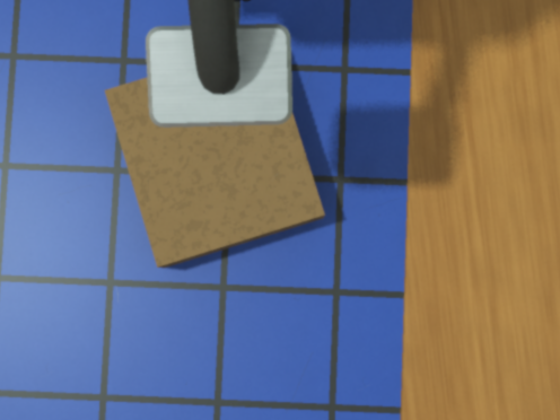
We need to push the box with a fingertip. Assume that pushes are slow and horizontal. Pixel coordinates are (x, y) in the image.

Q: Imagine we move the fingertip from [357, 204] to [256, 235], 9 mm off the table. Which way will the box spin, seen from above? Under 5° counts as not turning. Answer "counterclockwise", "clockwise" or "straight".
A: clockwise
